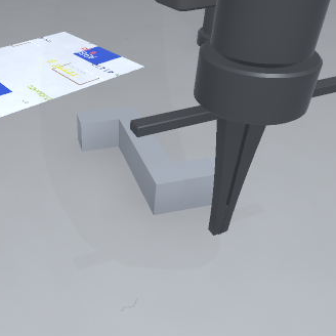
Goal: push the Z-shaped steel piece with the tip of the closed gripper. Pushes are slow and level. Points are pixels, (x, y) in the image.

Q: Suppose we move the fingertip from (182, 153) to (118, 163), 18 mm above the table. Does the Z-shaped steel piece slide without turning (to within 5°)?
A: No
